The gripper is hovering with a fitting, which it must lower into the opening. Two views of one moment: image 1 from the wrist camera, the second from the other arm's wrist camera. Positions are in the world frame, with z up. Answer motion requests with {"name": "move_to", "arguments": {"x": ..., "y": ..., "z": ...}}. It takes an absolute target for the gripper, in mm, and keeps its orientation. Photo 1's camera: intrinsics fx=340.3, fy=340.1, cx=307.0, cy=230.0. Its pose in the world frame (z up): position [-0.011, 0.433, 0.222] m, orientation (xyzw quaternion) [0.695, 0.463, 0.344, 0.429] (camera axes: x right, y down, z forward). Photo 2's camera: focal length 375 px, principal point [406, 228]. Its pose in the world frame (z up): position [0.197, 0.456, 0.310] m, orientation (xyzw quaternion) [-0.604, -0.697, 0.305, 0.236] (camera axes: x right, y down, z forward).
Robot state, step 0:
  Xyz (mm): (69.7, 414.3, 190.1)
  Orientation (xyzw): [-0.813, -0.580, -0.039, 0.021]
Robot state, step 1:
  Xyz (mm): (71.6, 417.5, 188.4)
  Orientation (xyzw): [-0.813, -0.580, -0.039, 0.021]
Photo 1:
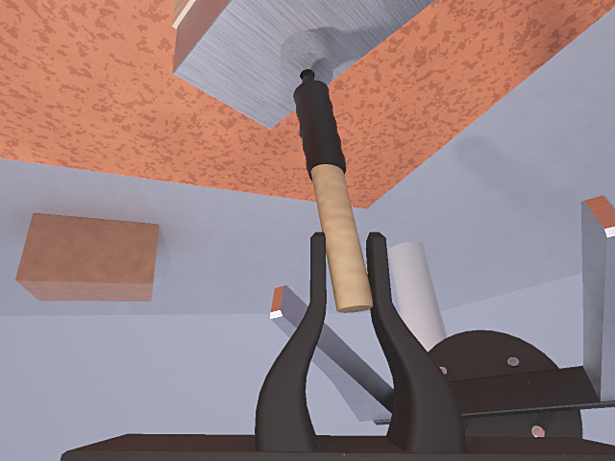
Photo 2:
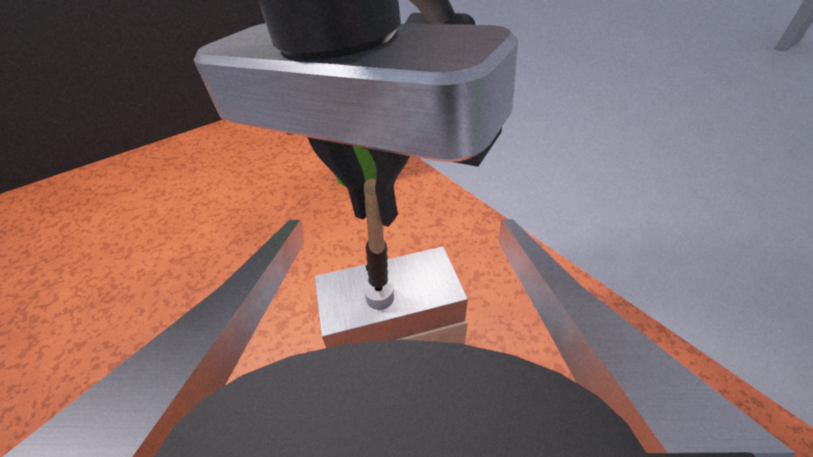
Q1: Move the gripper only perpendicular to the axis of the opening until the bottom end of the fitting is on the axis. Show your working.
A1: Now at (71.6, 417.5, 188.4)
Move by (0.2, -0.1, 0.0)
x: 71.6 + 0.2 = 71.8
y: 417.5 - 0.1 = 417.4
z: 188.4 + 0.0 = 188.4
Final answer: {"name": "move_to", "arguments": {"x": 71.8, "y": 417.4, "z": 188.4}}
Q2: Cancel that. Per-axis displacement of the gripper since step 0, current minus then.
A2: (1.9, 3.2, -1.7)
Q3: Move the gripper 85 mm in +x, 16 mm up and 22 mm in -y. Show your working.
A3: Now at (71.6, 417.5, 188.4)
Move by (85.0, -22.0, 16.0)
x: 71.6 + 85.0 = 156.6
y: 417.5 - 22.0 = 395.5
z: 188.4 + 16.0 = 204.4
Final answer: {"name": "move_to", "arguments": {"x": 156.6, "y": 395.5, "z": 204.4}}
